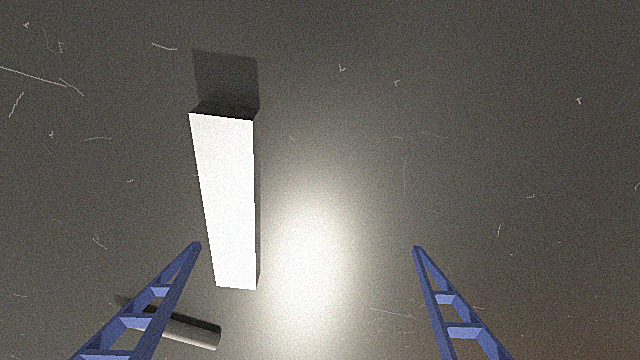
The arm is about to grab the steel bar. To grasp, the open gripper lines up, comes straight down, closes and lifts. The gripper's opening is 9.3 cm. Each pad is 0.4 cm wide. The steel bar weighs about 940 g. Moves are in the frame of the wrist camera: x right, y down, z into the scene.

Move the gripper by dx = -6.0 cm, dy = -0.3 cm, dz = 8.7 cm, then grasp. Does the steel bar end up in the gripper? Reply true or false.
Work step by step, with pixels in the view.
Open fingertips: (172, 213) and (293, 215)
Their height above the table: 1.2 cm
Way in: clear.
The fingers overlap it by 0.8 cm from their tips.
Width at the pads: 3.6 cm
Once gripped, the pads press on it about 5° from head-on.
Weight: about 940 g
Center of mass: (234, 213), 0.1 cm horizontally from the middle of where it's gripped
The pads can hold that.
Answer: true

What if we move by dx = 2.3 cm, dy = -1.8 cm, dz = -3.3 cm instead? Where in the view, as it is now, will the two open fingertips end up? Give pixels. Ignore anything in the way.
(227, 214) and (519, 219)

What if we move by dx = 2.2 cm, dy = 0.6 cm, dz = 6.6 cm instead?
(274, 230) and (411, 233)
